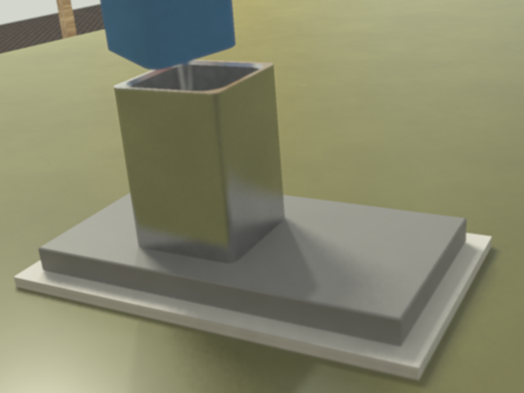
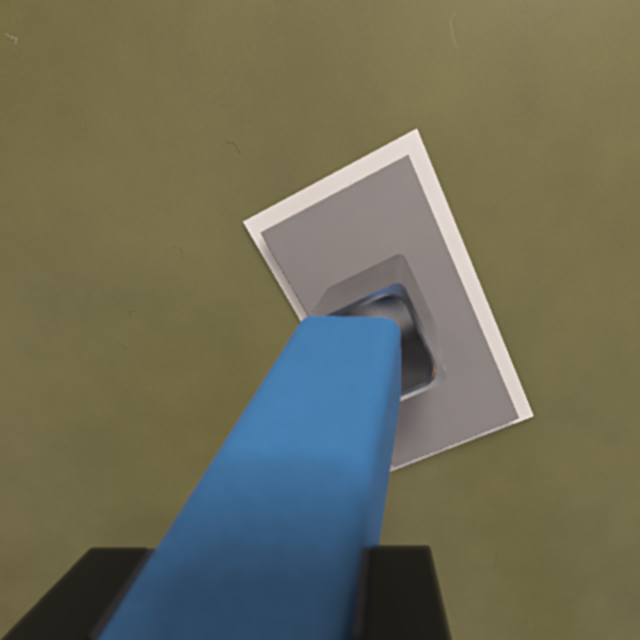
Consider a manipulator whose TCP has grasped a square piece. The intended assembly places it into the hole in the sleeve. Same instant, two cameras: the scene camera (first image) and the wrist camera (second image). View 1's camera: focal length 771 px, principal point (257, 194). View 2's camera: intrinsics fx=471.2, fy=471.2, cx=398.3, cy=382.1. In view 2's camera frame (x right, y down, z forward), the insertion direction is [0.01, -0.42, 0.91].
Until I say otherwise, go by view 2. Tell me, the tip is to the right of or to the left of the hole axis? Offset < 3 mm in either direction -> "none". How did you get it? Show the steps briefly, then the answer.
Tip at (351, 362), hole at (374, 355)
Gap along the axis ≈ 9.1 mm
Pushed straight in, it lands at (354, 351)
Its miss has a component of 20.1 px to the left
Scale that way ≈ 3.34 px/mm
Offset = 20.1 / 3.34 = 6.0 mm
So: Left
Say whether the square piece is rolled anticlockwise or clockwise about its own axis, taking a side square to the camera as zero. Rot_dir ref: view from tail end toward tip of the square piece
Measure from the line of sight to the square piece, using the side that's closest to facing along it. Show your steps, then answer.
Across its tip, its midline runs from (302, 361) to (401, 364)
Square to the camera, that would run from (303, 346) to (398, 379)
So it's rolled about 20° anticlockwise
So: Anticlockwise
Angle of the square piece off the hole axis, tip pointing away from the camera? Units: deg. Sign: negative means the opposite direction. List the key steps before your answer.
Tip at (351, 362)
50 mm back along its center line: (307, 488)
If it were straight, that would be at (322, 464)
The difference has a component of 28.3 px further from the camera
At about 4.32 px/mm, that's 28.3 / 4.32 = 6.6 mm
Its tail end leans asin(6.6 / 50) = 8° that way, so its tip points nearer to the camera
So: -8
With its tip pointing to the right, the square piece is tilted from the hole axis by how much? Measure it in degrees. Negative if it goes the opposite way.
2
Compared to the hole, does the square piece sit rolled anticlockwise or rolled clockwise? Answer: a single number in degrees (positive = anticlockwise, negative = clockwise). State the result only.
-25
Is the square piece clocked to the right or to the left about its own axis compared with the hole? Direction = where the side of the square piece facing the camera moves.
Right
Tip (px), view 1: (171, 46)
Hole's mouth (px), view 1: (195, 74)
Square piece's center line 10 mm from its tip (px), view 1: (166, 10)
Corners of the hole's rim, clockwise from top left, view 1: (121, 85), (180, 60), (266, 64), (213, 91)
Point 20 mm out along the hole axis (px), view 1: (187, 3)
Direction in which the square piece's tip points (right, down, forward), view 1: [0.07, 0.86, 0.50]
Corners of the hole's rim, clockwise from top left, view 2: (306, 333), (397, 290), (439, 377), (353, 413)
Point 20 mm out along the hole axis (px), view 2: (369, 383)
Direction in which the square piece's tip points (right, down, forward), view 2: [0.08, -0.52, 0.85]
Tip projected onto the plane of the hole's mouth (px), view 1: (175, 78)
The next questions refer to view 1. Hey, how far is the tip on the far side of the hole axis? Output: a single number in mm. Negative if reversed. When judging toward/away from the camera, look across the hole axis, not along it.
-1.7
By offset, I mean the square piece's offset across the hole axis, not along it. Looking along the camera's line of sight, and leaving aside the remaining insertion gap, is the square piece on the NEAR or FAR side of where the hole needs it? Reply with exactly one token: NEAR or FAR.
NEAR
